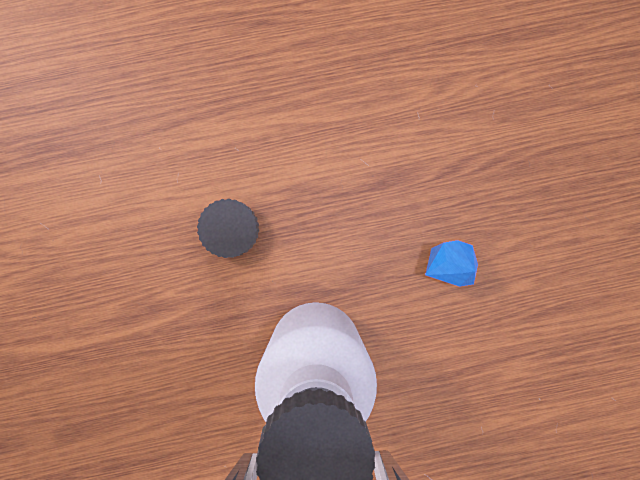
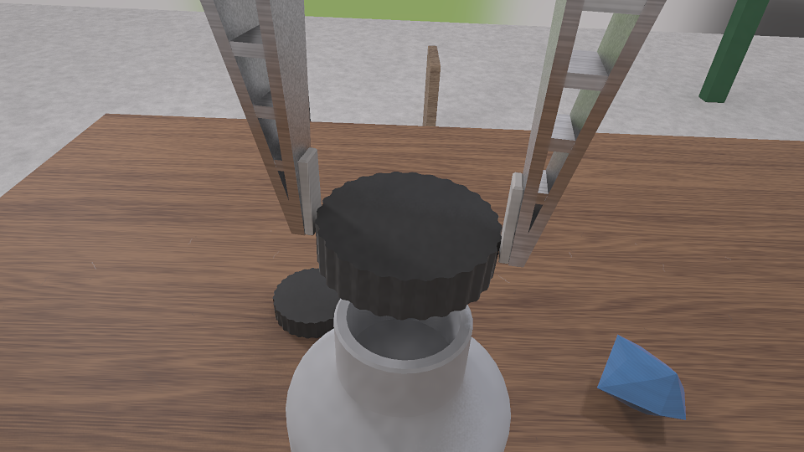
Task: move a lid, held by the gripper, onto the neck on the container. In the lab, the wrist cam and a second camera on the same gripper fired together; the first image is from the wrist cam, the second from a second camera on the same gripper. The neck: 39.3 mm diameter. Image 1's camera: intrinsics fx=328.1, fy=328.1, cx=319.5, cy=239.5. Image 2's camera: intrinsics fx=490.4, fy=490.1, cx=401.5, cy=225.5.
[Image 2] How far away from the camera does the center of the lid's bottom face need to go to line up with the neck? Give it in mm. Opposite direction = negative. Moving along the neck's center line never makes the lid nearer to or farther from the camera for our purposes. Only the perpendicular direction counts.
-2

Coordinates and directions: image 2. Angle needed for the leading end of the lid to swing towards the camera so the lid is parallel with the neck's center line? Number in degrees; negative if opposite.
0

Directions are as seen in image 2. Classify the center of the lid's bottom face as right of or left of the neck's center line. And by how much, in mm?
0 mm

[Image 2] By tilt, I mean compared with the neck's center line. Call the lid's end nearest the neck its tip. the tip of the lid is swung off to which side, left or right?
left

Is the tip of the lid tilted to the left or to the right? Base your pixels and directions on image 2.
The tip is tilted to the left.
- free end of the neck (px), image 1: [316, 420]
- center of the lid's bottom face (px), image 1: [315, 443]
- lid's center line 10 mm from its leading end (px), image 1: [316, 459]
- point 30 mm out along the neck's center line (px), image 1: [316, 463]
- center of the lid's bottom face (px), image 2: [406, 255]
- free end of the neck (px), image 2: [403, 314]
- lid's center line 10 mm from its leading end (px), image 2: [408, 224]
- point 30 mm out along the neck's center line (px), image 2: [408, 228]
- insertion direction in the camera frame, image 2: [-0.04, 0.81, 0.58]
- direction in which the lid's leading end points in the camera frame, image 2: [-0.07, 0.81, 0.59]
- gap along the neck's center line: 20 mm
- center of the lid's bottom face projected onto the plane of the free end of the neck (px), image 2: [402, 310]
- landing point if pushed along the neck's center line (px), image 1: [315, 417]

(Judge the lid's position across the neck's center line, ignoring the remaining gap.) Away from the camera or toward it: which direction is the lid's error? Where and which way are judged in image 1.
Toward the camera.

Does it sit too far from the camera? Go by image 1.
No.
